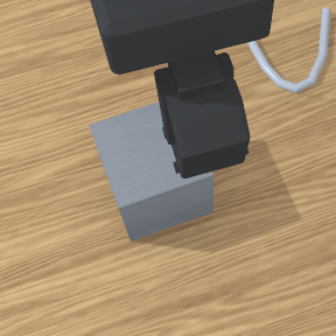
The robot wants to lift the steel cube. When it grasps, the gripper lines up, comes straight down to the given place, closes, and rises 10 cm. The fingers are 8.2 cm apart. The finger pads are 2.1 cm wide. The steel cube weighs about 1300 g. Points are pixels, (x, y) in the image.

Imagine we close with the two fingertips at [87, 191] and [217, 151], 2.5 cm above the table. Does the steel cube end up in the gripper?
Yes.
